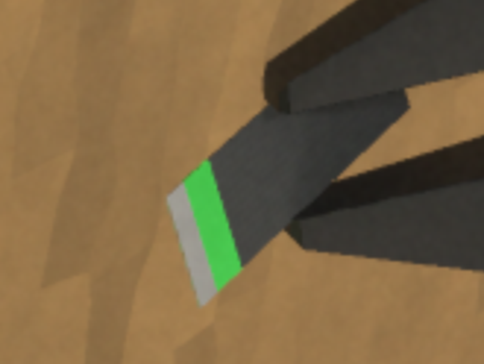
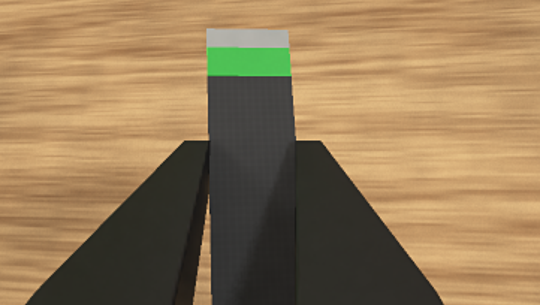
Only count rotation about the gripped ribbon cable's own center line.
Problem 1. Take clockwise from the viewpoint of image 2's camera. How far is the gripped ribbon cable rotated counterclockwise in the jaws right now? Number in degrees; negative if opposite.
-9.9
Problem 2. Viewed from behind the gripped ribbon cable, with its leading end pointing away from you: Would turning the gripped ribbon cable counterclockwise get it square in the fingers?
yes
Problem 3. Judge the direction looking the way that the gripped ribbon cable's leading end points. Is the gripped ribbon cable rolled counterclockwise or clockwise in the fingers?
clockwise
